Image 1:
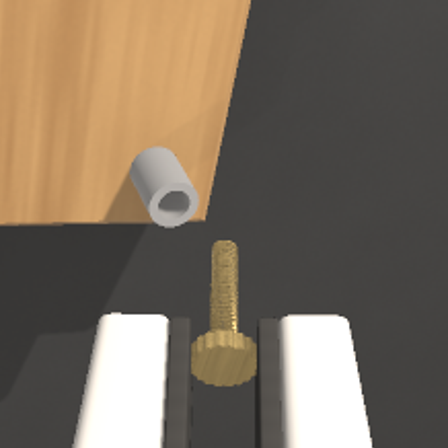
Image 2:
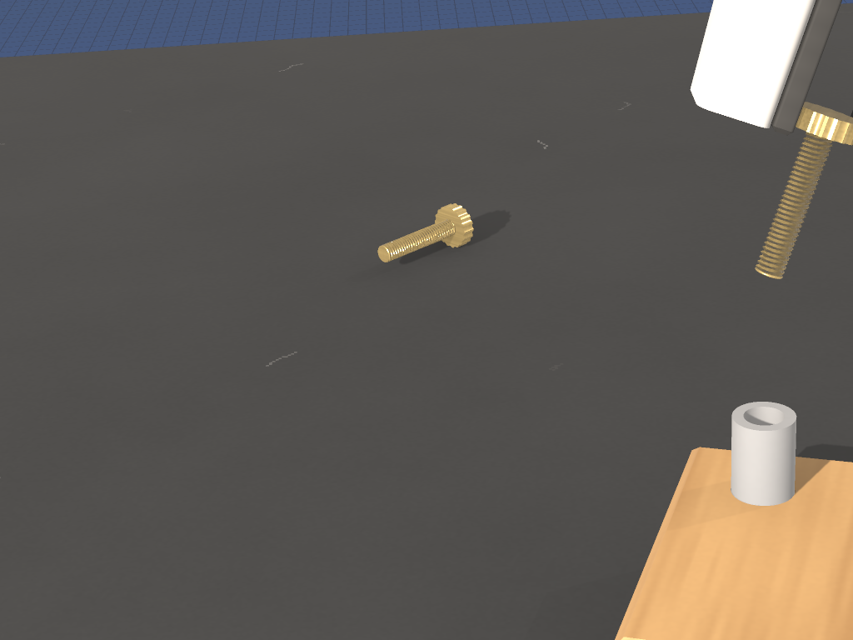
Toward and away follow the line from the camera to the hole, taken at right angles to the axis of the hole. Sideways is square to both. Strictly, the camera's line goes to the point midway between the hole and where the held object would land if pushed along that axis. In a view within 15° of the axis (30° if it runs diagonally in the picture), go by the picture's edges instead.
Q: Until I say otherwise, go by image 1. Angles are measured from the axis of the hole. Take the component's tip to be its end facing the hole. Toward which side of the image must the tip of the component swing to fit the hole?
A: Left
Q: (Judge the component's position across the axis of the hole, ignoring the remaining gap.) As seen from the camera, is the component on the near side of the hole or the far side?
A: near
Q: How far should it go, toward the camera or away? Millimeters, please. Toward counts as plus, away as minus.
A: -6.0 mm
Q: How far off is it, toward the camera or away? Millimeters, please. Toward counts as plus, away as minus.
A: +6.0 mm
